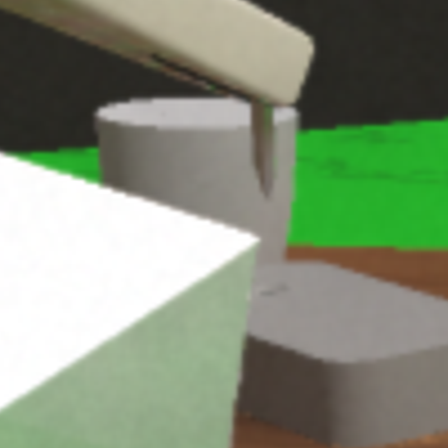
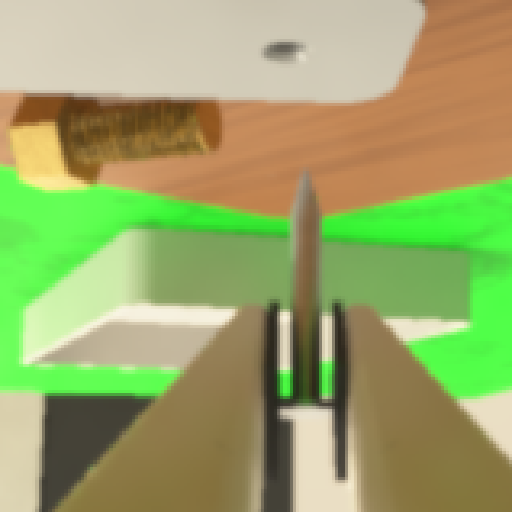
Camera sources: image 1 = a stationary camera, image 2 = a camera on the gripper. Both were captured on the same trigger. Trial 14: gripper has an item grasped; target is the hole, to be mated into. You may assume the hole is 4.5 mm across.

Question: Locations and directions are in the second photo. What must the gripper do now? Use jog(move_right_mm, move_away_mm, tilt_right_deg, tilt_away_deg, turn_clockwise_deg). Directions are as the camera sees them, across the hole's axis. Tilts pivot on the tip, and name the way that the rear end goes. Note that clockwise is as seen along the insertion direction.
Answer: jog(-2.2, -2.5, 0, 0, 0)
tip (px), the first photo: (268, 200)
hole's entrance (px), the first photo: (269, 288)
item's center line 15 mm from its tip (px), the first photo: (261, 110)
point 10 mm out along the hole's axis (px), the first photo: (265, 228)
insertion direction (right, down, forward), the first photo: [0.09, 0.98, 0.19]
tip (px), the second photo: (305, 170)
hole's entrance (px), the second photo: (287, 52)
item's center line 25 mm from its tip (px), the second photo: (305, 381)
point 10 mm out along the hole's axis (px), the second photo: (287, 131)
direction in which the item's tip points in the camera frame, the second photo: [0.00, -0.95, 0.31]
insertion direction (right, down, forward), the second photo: [0.00, -0.95, 0.31]
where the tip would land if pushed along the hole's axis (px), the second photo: (305, 60)
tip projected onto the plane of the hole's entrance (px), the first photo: (274, 283)
